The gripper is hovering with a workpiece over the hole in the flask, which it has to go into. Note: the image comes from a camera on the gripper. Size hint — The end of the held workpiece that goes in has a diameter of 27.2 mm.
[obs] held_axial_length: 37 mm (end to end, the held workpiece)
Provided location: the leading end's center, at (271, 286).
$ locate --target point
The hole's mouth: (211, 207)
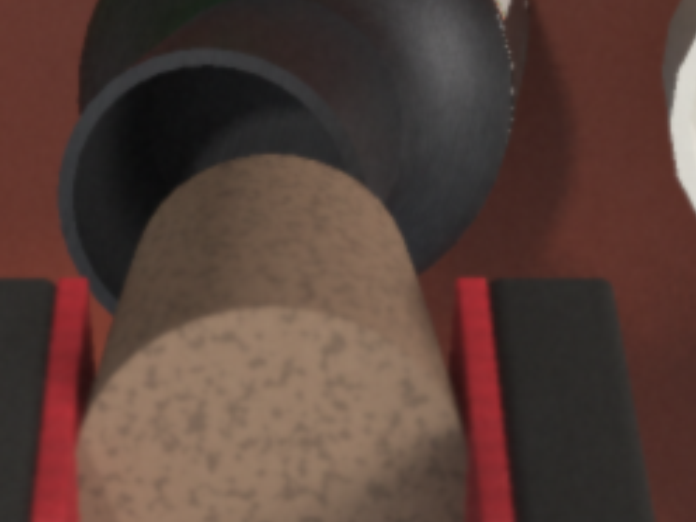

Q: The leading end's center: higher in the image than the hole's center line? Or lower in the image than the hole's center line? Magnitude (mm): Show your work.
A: Leading end at (271, 286), hole at (211, 207)
Gap along the axis ≈ 20.1 mm
Pushed straight in, it lands at (303, 230)
Its miss has a component of 19.6 px toward the bottom of the picture
Scale that way ≈ 9.98 px/mm
Offset = 19.6 / 9.98 = 2.0 mm
Final answer: lower, 2.0 mm
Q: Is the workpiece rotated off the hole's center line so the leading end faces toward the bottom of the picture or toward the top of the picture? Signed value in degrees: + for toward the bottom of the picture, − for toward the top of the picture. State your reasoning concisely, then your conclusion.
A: Leading end at (271, 286)
30 mm back along its center line: (271, 446)
If it were straight, that would be at (210, 396)
The difference has a component of 50.0 px toward the bottom of the picture
At about 12.55 px/mm, that's 50.0 / 12.55 = 4.0 mm
Its tail end leans asin(4.0 / 30) = 8° that way, so its leading end points toward the top of the picture
Final answer: -8
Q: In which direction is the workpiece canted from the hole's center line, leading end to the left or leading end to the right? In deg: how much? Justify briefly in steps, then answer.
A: Leading end at (271, 286)
30 mm back along its center line: (271, 446)
If it were straight, that would be at (210, 396)
The difference has a component of 60.0 px to the right
At about 13.17 px/mm, that's 60.0 / 13.17 = 4.6 mm
Its tail end leans asin(4.6 / 30) = 9° that way, so its leading end points to the left
Final answer: left, 9°
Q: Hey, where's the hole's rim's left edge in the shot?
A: (73, 202)
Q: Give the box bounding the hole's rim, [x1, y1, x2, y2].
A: [73, 65, 352, 342]
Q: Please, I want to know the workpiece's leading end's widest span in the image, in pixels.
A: 278 px
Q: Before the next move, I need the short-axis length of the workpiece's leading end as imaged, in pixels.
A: 254 px
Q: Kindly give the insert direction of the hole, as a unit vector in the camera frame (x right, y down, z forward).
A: [0.15, -0.35, 0.93]
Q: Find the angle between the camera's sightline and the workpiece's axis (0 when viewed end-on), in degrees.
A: 24°
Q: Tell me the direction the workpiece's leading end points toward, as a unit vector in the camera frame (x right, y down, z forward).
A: [0.00, -0.47, 0.88]
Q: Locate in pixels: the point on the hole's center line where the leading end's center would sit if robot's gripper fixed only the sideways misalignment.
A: (170, 261)
